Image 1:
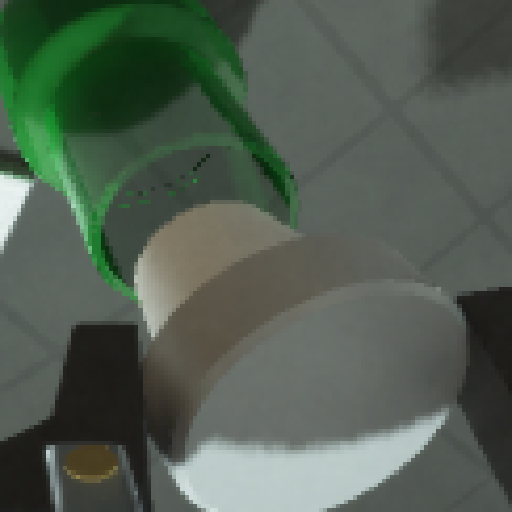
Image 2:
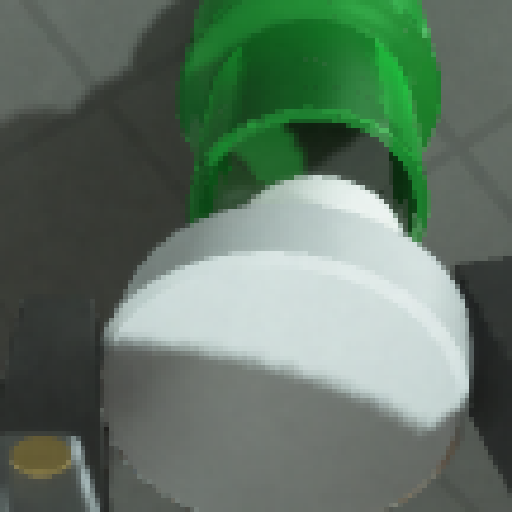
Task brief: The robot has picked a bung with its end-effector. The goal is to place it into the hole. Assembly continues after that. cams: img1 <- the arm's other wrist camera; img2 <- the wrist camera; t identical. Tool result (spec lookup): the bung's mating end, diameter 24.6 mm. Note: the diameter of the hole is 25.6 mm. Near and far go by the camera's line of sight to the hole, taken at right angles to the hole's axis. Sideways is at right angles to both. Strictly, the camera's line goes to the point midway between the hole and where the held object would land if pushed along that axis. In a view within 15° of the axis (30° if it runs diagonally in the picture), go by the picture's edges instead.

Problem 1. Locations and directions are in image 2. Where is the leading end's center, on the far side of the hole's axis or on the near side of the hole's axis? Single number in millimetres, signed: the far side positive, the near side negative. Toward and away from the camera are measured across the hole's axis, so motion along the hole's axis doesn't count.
0.0
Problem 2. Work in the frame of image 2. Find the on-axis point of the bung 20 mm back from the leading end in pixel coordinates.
(294,340)
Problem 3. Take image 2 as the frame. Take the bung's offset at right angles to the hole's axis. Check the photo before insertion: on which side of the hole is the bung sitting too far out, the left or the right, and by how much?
The right, 1.1 mm
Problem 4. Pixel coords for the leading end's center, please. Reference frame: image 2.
(317,248)
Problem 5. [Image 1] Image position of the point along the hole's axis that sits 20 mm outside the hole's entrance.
(246,312)
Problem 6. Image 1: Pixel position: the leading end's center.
(208,263)
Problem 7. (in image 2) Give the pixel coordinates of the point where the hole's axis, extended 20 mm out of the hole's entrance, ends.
(305,296)
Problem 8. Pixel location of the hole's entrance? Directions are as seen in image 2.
(307,213)
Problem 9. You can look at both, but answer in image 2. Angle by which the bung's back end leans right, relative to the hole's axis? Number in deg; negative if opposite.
-6
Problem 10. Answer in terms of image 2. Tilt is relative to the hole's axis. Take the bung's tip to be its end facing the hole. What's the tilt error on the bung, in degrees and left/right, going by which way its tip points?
6° right
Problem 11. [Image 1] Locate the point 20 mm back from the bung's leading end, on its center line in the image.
(281,352)
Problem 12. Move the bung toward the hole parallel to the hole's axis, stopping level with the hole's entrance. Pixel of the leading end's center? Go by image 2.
(317,213)
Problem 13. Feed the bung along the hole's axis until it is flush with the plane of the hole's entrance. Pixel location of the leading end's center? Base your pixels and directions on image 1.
(188,227)
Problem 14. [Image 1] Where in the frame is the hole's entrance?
(197,226)
